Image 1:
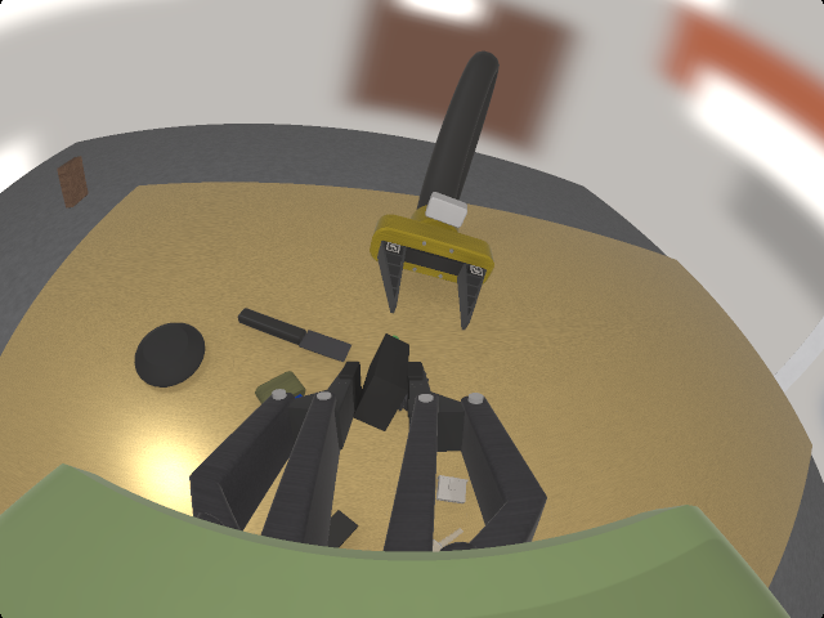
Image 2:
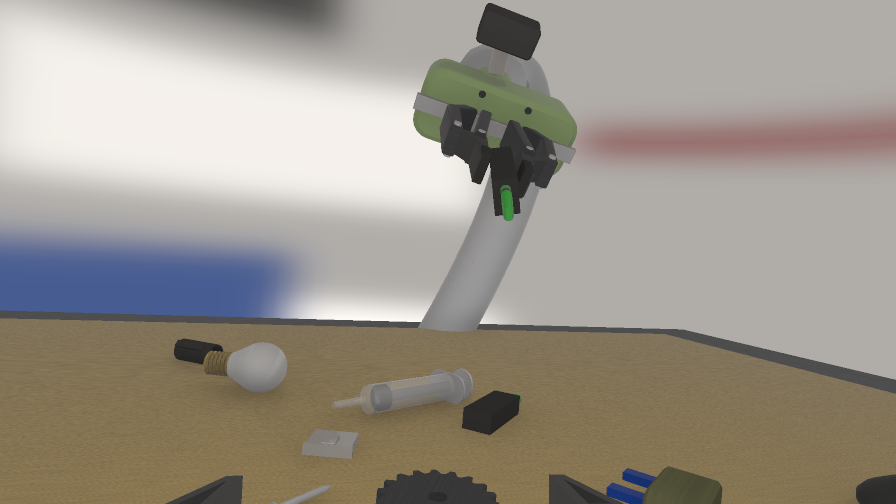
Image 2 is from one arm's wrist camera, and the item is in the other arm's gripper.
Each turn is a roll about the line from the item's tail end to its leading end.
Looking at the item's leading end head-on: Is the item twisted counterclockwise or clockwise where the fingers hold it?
counterclockwise
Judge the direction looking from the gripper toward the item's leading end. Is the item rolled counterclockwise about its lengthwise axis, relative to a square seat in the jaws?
no
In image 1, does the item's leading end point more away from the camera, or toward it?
away
